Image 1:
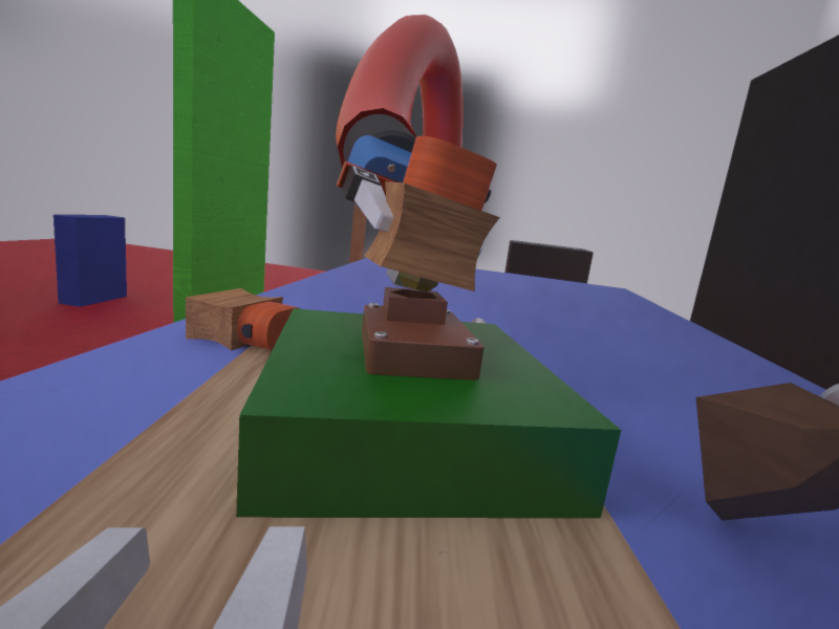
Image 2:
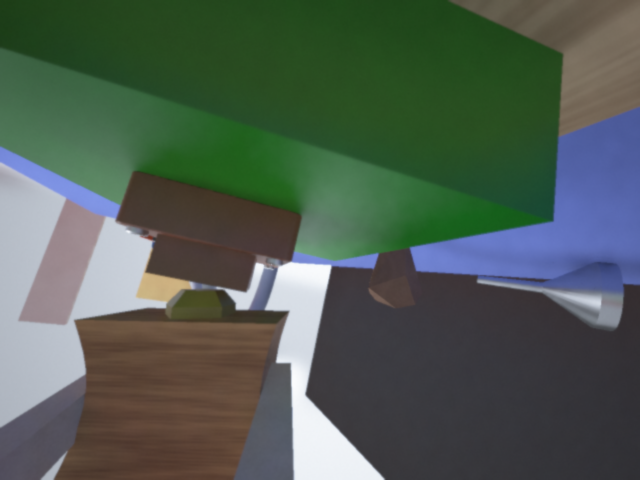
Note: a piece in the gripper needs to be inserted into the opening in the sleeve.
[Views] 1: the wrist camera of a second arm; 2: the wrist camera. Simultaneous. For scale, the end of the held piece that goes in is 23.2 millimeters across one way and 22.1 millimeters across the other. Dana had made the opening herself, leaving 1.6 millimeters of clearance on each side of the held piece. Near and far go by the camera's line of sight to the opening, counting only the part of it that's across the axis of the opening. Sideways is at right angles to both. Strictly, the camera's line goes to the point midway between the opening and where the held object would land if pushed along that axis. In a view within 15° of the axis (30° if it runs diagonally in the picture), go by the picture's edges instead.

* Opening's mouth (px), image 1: (414, 294)
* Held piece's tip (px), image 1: (414, 287)
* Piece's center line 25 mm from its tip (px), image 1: (427, 245)
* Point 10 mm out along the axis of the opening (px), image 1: (416, 276)
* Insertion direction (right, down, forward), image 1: [-0.12, 0.97, 0.22]
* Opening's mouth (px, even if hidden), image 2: (206, 281)
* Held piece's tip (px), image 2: (202, 289)
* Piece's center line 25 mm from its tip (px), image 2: (196, 365)
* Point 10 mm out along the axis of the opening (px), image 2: (198, 308)
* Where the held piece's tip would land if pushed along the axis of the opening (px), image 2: (204, 282)
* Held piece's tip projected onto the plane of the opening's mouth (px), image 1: (414, 291)
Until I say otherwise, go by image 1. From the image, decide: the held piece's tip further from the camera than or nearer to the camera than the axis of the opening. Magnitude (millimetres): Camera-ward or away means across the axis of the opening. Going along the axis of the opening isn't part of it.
Can't tell exactly from this view: probably between 2.0 mm further and 16.0 mm further. I'd look again from closer, or from another side.
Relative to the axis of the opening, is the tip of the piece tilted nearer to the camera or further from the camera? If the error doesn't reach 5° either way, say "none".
none
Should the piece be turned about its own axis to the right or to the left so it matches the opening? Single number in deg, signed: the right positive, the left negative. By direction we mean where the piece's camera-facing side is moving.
-13
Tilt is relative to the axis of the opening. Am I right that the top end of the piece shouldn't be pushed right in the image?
Yes
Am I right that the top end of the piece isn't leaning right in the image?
No
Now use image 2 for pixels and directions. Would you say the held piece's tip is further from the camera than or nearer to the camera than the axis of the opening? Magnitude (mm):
Unclear from this view: somewhere between 10.0 mm nearer and 5.0 mm further. I'd look again from closer, or from another side.
